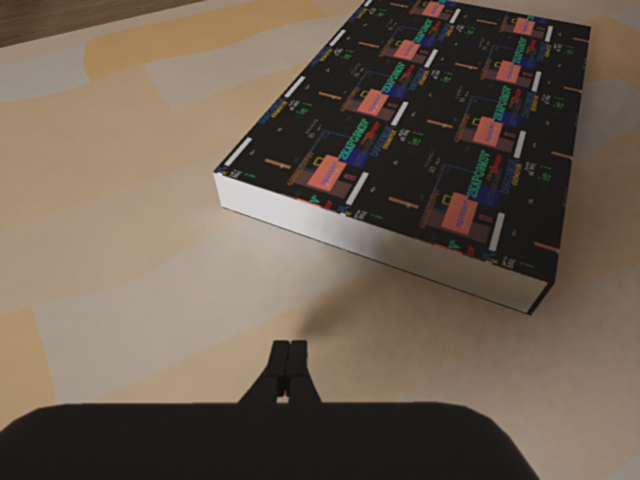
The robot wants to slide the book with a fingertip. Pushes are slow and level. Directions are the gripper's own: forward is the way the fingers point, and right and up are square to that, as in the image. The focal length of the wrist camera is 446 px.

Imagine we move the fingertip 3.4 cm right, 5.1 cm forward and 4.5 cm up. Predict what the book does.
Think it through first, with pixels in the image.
The push goes from (290, 349) to (372, 208).
In the image, it goes mostly up.
The center of mass is at (431, 104). Projected to the push's height, it's at (430, 109).
The push's line passes through the center of mass.
Pushing up, through the center of mass, slides it with almost no turn.
Answer: It slides along with almost no turn.
